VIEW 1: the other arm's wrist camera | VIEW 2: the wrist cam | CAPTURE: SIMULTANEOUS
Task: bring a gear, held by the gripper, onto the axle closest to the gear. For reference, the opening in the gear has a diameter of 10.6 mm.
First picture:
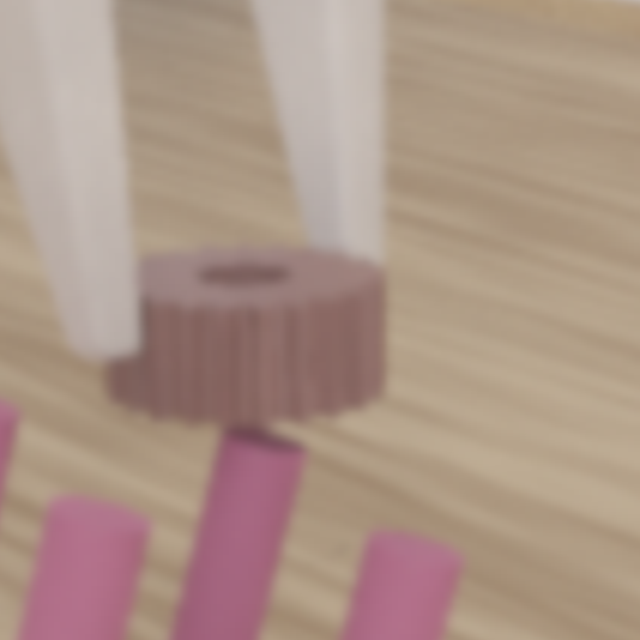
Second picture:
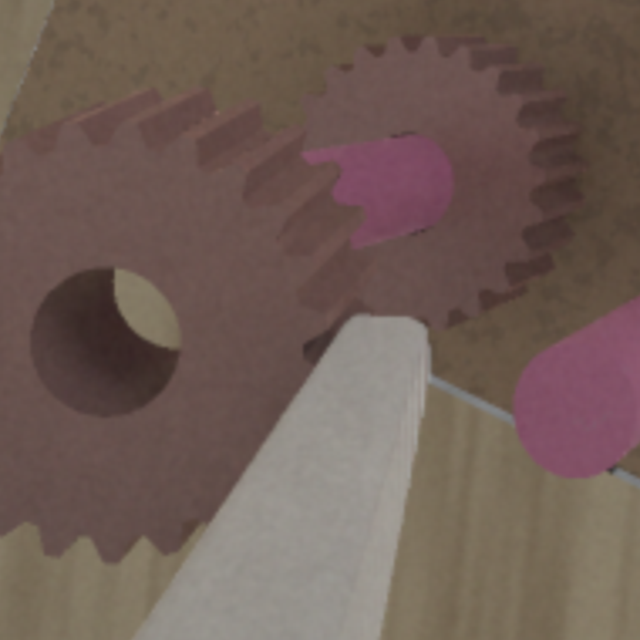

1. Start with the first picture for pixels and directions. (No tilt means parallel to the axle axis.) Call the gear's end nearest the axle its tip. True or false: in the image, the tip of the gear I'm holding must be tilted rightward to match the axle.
False

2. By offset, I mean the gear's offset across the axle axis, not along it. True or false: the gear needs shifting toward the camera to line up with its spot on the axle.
True

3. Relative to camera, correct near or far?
Near

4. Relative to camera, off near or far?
Far

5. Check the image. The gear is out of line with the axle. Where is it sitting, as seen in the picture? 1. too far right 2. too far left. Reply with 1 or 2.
2

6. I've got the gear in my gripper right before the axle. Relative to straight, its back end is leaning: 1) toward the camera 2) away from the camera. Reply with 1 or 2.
1

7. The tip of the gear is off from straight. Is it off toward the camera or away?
away
